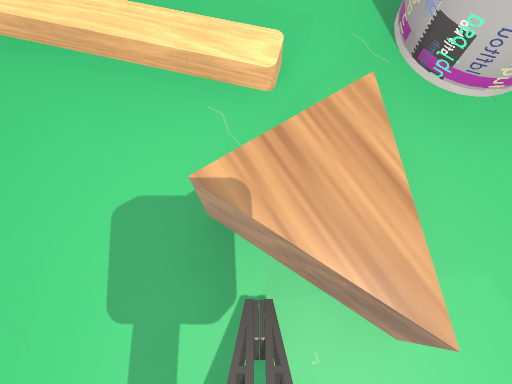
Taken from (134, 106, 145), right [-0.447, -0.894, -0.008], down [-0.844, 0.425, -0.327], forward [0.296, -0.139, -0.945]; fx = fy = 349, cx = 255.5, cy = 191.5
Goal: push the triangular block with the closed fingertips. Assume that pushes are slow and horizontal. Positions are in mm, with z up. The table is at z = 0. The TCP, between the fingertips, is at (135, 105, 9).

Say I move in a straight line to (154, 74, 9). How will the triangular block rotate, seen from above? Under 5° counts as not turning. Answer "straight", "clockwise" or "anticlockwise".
straight

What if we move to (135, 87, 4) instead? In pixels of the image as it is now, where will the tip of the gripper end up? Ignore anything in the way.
(300, 287)

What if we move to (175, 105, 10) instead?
(214, 216)

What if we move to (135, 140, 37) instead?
(148, 367)

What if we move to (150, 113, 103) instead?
(149, 220)
